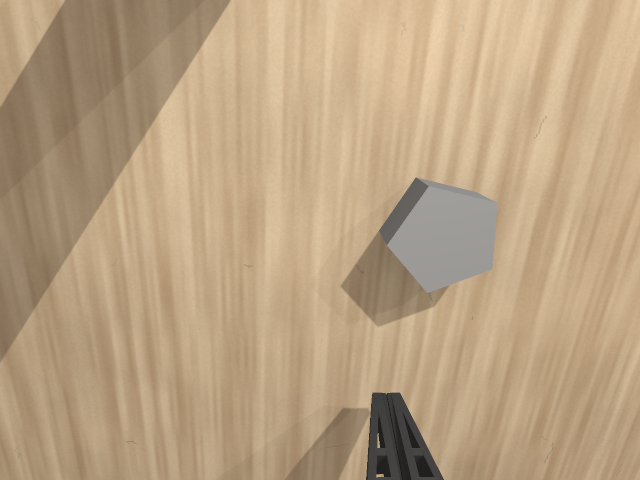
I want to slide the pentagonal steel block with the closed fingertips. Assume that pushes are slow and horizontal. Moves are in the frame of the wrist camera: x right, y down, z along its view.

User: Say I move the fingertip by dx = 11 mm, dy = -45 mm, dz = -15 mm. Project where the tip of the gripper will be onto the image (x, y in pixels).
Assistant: (427, 273)

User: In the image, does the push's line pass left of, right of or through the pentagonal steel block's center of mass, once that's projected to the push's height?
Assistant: Through it

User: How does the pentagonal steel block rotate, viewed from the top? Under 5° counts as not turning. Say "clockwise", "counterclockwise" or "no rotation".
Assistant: no rotation
